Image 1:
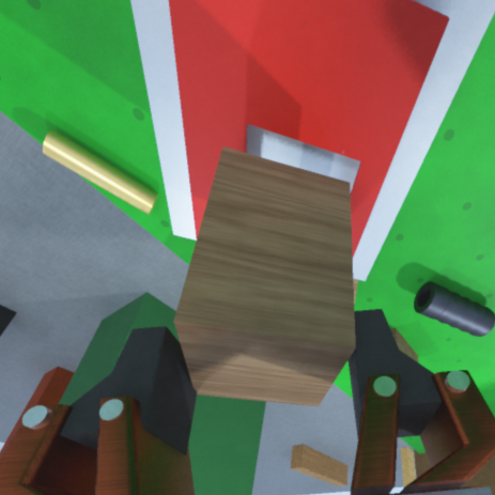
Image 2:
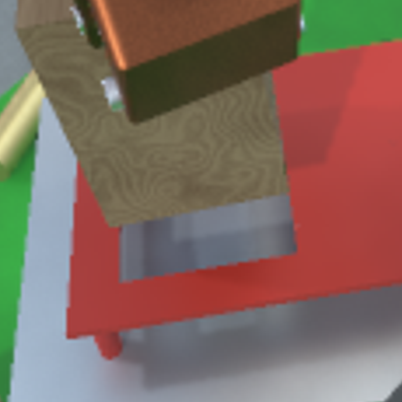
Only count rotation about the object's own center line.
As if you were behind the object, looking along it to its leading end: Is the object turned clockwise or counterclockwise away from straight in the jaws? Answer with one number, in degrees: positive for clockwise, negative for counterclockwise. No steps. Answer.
17
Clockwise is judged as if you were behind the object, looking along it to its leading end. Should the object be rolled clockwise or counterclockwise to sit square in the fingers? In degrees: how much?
17° counterclockwise
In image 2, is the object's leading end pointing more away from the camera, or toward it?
away
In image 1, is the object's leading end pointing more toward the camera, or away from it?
away
